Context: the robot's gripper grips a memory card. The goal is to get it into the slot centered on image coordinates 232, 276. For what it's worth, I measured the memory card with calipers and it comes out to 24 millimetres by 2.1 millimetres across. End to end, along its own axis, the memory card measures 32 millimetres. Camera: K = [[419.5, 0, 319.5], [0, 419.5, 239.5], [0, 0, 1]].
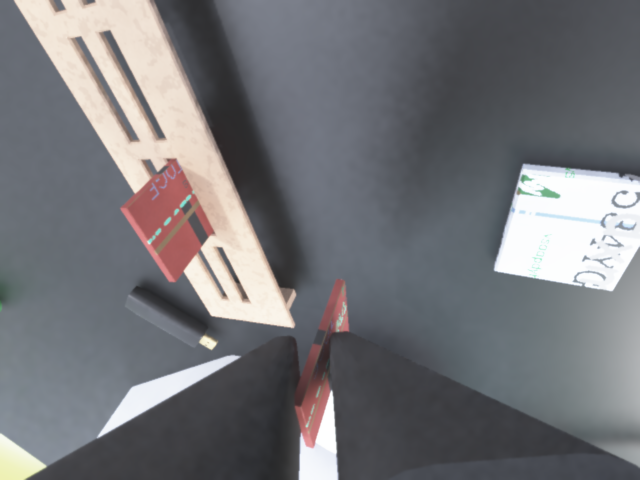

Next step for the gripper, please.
Roll the memory card 9° anticlockwise, as seen from its tail end. Move the memory card 32 mm to the left and 24 mm further from the camera. Then slide it straight in.
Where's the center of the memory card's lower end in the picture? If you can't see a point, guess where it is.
(343, 307)
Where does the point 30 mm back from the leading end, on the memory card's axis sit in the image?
(306, 419)
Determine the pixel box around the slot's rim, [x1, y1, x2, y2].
[212, 247, 250, 303]
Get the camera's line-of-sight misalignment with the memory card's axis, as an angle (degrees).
57°
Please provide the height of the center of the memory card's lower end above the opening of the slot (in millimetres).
8 mm
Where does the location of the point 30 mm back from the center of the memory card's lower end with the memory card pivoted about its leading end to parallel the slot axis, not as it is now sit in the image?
(303, 416)
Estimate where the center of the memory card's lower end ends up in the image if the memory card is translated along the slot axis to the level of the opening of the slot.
(352, 283)
